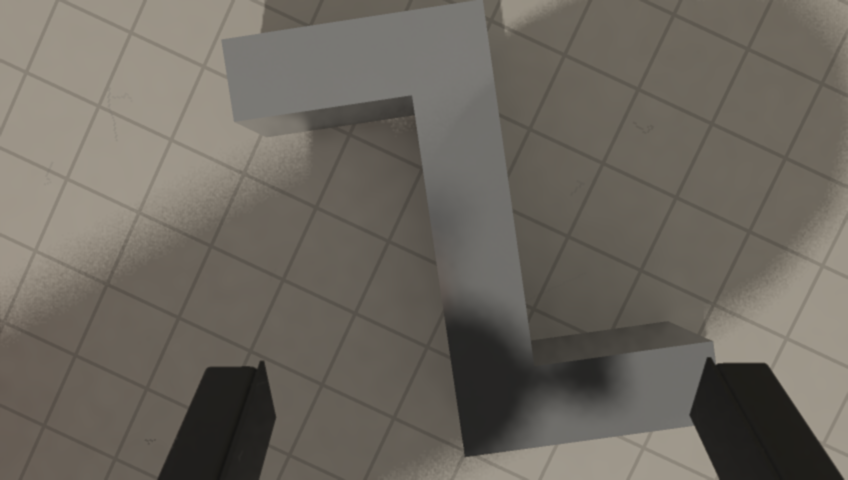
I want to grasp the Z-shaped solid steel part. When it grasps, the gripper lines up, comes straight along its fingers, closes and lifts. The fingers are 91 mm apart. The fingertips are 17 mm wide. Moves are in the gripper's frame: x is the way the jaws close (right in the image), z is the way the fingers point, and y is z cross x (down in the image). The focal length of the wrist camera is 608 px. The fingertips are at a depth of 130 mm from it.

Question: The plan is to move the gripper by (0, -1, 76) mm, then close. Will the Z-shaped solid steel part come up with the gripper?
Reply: Yes

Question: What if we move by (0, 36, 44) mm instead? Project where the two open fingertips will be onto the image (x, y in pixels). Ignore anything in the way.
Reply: (320, 367) and (617, 365)

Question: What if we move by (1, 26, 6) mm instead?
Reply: (295, 447) and (666, 445)

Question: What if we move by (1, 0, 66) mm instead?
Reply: (321, 231) and (619, 227)
